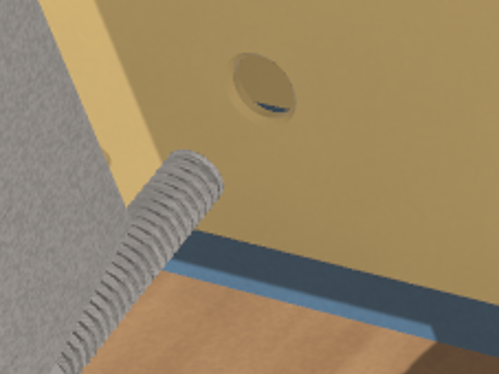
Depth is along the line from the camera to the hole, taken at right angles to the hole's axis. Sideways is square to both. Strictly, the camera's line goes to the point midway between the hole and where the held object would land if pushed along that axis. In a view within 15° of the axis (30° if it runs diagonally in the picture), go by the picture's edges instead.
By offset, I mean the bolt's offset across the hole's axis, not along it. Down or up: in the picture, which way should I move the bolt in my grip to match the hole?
up
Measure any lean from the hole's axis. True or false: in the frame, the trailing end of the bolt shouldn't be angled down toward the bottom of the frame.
True
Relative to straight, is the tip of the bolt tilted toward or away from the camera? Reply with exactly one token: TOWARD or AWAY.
TOWARD
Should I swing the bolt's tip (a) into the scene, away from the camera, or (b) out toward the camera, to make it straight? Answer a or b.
a
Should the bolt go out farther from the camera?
No
